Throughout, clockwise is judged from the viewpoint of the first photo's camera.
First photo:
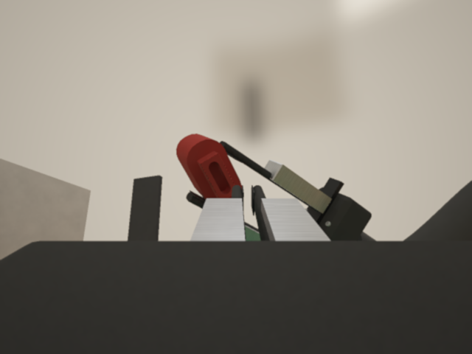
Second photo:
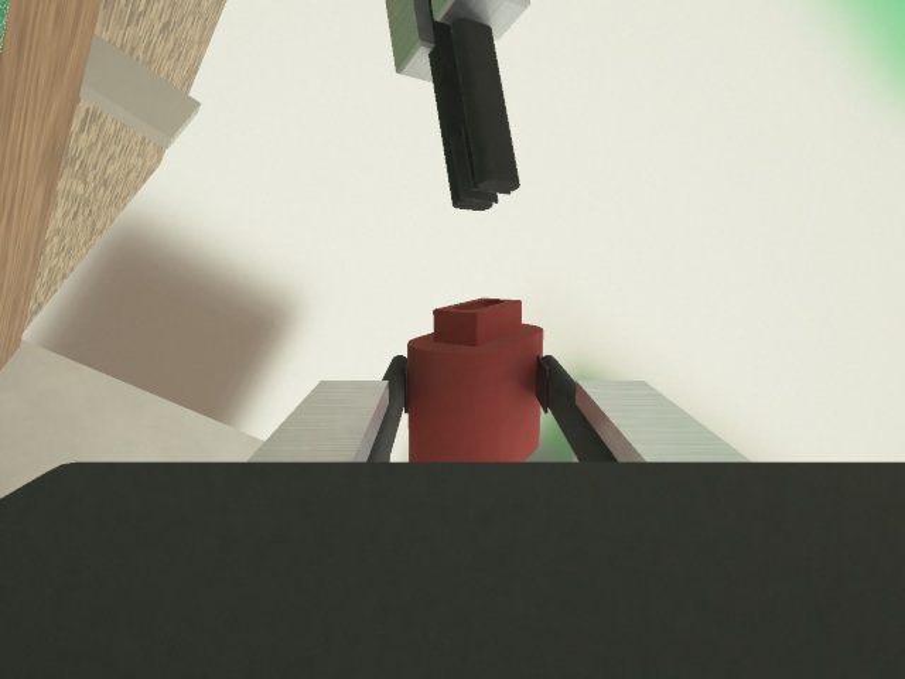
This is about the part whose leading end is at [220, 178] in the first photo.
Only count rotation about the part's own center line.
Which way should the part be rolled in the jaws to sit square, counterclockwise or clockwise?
Counterclockwise

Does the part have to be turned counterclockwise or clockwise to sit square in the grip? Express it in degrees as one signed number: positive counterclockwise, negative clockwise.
+29
